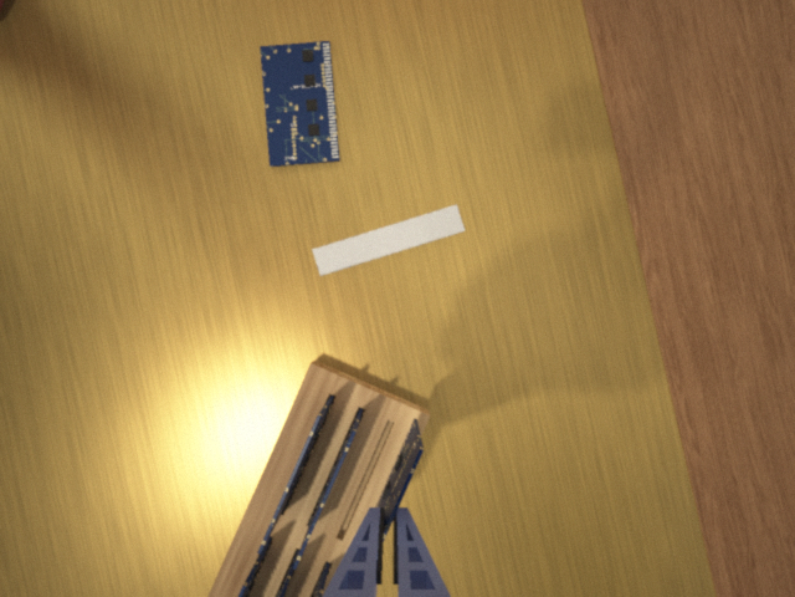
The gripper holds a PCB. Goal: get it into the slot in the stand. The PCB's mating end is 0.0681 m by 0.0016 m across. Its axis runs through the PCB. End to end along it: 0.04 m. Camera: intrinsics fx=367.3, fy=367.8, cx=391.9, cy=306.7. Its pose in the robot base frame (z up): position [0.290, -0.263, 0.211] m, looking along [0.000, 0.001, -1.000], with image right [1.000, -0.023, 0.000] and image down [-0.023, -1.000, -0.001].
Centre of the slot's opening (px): [365, 480]
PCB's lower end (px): [387, 481]
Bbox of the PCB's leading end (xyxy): [359, 420, 416, 543]
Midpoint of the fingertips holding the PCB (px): [388, 513]
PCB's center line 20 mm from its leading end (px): [387, 503]
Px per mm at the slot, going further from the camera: 1.8
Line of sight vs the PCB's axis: 25 deg
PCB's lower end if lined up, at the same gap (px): [362, 497]
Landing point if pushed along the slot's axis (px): [388, 466]
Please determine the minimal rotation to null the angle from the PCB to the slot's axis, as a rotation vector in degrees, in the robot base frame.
[0, 0, 0]
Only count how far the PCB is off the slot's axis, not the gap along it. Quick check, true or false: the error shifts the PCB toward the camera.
True
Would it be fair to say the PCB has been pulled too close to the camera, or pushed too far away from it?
pulled
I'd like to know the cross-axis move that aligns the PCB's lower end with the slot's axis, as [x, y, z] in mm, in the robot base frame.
[-12.7, -7.4, 0.0]
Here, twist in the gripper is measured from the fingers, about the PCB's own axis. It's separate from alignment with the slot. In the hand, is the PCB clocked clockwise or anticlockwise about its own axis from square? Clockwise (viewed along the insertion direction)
Clockwise
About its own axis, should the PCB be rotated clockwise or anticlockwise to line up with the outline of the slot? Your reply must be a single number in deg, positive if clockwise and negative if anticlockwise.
0
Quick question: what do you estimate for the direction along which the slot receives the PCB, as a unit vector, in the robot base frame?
[0.00, 0.00, -1.00]
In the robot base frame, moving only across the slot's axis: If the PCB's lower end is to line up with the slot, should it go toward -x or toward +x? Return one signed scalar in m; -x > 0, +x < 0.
0.013
